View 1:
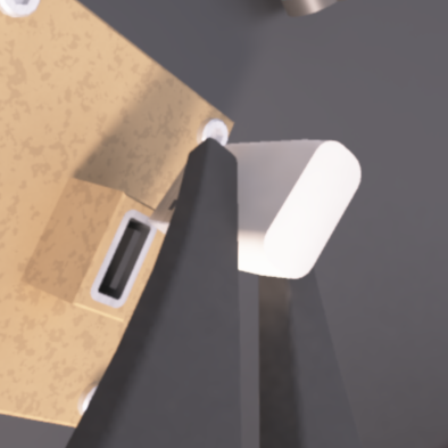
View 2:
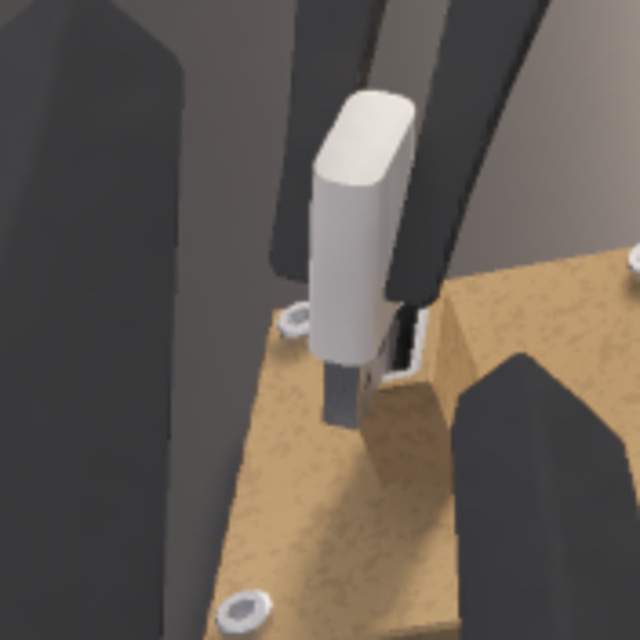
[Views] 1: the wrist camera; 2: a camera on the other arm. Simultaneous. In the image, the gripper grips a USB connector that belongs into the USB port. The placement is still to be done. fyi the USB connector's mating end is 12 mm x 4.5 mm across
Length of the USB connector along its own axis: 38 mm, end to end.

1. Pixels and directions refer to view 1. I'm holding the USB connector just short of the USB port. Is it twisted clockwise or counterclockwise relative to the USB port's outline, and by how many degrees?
Clockwise, 11 degrees.
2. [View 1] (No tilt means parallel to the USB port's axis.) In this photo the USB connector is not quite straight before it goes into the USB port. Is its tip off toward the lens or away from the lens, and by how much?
Away from the lens, 19°
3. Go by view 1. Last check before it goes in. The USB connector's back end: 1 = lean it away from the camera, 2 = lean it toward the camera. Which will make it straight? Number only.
1
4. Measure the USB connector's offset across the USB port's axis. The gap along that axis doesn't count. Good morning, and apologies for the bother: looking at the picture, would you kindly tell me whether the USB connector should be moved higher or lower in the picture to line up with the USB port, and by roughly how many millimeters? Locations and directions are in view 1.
Lower, by 11.6 mm
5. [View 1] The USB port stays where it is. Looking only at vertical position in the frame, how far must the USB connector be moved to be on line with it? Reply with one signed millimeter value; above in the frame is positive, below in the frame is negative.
-11.6 mm
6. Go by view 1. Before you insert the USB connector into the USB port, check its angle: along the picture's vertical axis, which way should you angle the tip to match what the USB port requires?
Up
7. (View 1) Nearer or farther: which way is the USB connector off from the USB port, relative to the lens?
Farther
